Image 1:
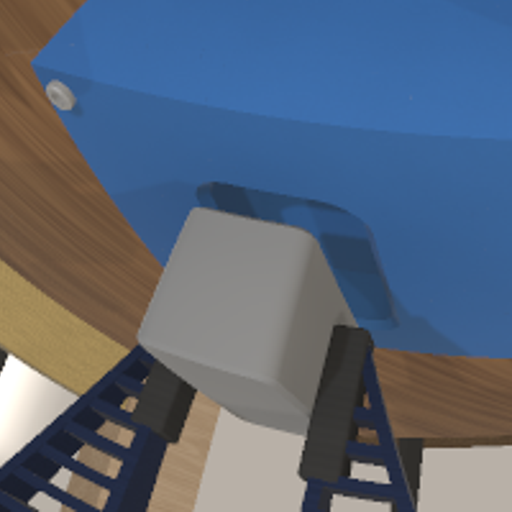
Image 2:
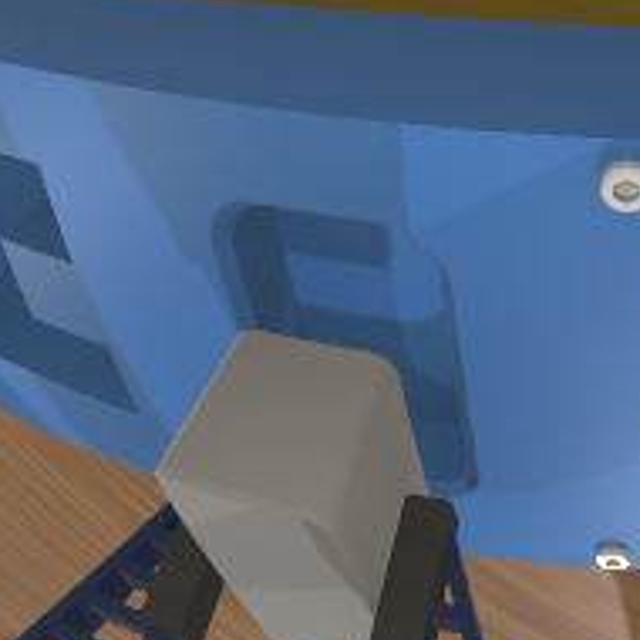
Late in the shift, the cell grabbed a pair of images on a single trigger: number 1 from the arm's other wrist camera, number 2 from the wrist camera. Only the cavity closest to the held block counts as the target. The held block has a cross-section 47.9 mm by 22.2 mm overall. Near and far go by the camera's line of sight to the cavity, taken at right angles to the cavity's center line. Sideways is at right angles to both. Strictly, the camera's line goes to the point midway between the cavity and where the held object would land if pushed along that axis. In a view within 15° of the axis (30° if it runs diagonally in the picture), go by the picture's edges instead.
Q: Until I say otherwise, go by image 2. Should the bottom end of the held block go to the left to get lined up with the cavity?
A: yes
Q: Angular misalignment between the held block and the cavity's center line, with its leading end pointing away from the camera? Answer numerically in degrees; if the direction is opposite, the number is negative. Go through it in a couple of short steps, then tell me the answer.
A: Leading end at (348, 450)
20 mm back along its center line: (306, 561)
If it were straight, that would be at (306, 561)
The difference has a component of 0.0 px nearer to the camera
At about 2.71 px/mm, that's 0.0 / 2.71 = 0.0 mm
Its rear end leans asin(0.0 / 20) = 0° that way
So: 0
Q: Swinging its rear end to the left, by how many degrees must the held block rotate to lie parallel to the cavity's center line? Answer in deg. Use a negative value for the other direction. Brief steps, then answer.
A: Leading end at (348, 450)
20 mm back along its center line: (306, 561)
If it were straight, that would be at (306, 561)
The difference has a component of 0.0 px to the right
At about 8.09 px/mm, that's 0.0 / 8.09 = 0.0 mm
Its rear end leans asin(0.0 / 20) = 0° that way
So: 0
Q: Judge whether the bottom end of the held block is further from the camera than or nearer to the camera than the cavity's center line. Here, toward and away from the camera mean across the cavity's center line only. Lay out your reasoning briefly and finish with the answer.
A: Image 2: leading end at (348, 450), cavity at (350, 375)
Image 1: leading end at (286, 282), cavity at (306, 272)
Let g be the gap along the axis, d the offset away from image 2's camera, and s the offset to the right in image 2
s ≈ 3.7 mm
In image 2 it looks 10.7 mm out along the axis: 0.8 g + 0.6 d - 0.01 s = 10.7
In image 1 it looks 3.1 mm out along the axis: 0.92 g - 0.39 d - 0.03 s = 3.1
Solving: g = 7.1 mm, d = 8.5 mm
So: further
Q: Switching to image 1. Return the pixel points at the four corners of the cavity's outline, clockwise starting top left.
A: (195, 182), (355, 212), (395, 330), (275, 310)
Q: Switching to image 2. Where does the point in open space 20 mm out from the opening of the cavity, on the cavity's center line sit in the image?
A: (305, 482)
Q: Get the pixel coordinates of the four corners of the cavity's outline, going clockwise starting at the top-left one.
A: (213, 204), (430, 239), (471, 496), (300, 464)
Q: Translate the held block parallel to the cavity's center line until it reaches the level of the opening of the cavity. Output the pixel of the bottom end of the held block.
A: (362, 415)
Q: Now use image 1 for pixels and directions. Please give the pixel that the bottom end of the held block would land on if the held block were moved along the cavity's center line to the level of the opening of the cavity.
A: (295, 251)
